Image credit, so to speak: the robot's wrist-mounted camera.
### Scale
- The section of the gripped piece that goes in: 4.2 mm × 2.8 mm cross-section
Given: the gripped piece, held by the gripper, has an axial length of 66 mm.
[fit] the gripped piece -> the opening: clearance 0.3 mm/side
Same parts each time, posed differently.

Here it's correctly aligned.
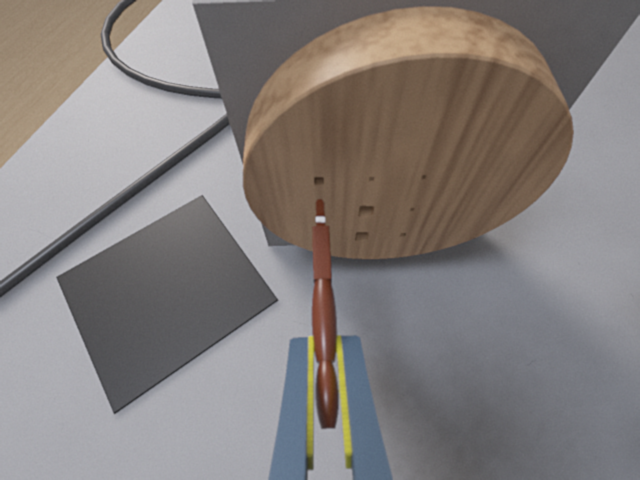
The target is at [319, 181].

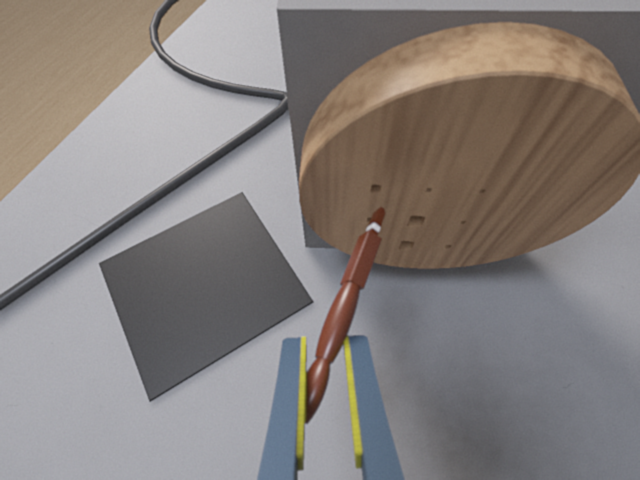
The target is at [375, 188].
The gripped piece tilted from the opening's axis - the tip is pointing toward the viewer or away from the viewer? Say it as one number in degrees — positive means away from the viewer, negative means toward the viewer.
3

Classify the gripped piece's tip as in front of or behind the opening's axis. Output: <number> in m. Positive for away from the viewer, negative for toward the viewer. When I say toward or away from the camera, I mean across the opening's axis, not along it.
-0.0011

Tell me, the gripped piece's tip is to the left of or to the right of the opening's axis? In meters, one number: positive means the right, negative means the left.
0.0015

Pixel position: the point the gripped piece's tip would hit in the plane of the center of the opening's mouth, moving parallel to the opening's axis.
[380, 186]

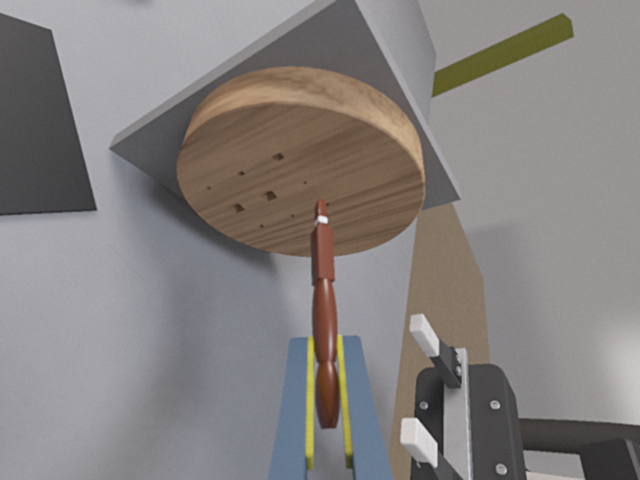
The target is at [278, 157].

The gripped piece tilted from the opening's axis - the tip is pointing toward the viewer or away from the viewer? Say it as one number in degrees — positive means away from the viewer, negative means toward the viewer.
-1

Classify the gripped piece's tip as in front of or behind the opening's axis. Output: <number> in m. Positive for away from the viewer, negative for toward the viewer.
-0.0127

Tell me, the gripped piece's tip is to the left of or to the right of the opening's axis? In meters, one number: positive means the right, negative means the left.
0.0167

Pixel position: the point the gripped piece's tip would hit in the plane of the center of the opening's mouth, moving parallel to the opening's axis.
[325, 140]

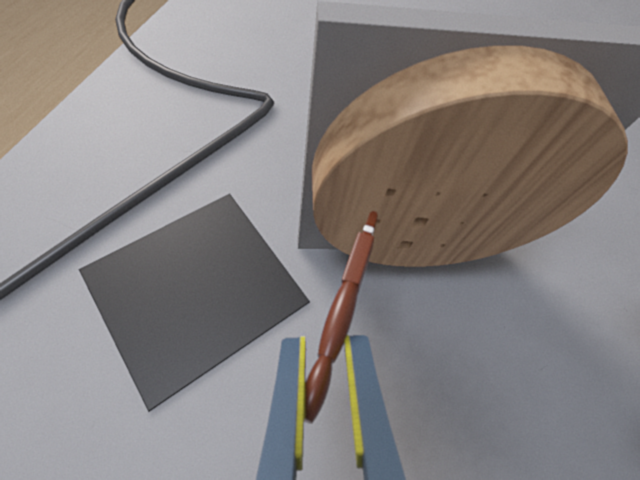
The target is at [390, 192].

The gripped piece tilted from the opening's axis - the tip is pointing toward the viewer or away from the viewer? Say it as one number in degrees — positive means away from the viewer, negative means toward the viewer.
10

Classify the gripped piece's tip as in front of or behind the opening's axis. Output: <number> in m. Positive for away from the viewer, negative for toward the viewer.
-0.0056

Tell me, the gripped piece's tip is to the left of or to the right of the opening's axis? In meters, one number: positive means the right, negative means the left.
-0.0063

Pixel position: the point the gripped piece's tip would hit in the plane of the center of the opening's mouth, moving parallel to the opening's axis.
[371, 186]

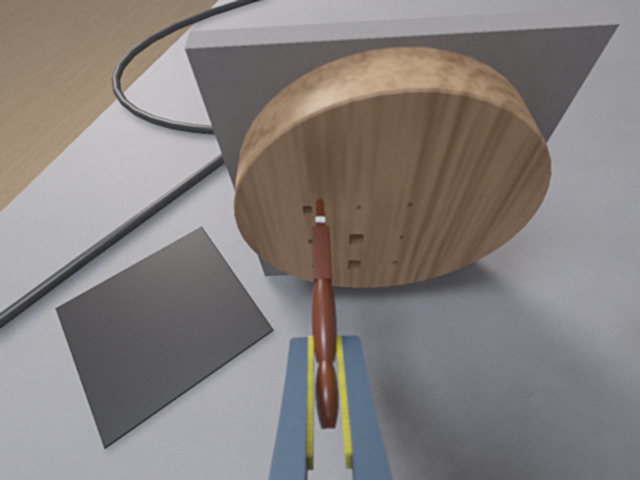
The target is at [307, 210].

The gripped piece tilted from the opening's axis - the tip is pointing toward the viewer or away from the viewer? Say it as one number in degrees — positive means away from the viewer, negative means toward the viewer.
-5

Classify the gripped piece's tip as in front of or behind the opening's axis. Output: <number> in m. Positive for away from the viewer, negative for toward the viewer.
-0.0078

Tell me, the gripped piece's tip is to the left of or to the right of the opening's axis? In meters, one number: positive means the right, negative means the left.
0.0041

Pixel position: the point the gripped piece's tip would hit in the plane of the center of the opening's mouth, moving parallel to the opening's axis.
[319, 195]

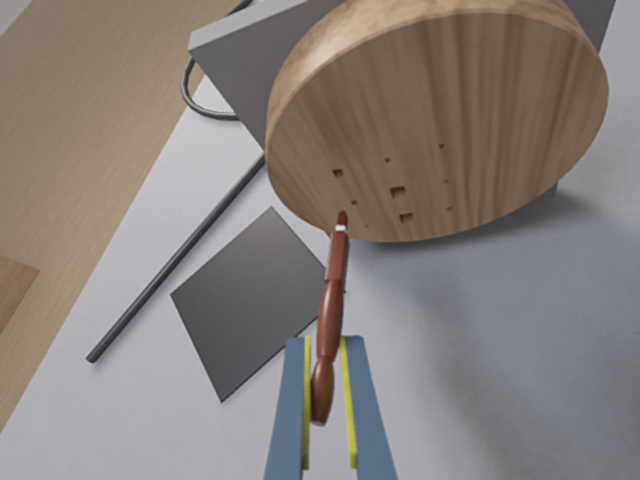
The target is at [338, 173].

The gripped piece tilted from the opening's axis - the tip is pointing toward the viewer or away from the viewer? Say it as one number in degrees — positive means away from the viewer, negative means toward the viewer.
9

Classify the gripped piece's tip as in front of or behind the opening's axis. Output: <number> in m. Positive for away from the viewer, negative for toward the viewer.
0.0034

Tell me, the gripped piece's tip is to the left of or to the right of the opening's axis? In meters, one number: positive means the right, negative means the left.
0.0009

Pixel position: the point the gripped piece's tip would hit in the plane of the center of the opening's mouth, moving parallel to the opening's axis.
[341, 178]

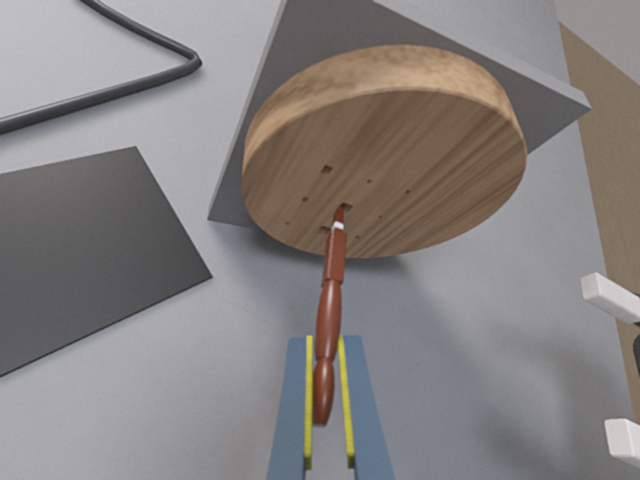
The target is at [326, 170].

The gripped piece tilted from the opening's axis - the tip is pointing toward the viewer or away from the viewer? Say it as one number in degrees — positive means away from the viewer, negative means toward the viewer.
7

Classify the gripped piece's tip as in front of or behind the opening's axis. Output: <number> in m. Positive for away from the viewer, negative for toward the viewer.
0.0008

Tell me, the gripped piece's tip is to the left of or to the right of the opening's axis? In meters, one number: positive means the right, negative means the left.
0.0036

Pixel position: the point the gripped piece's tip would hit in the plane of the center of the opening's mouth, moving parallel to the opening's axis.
[336, 170]
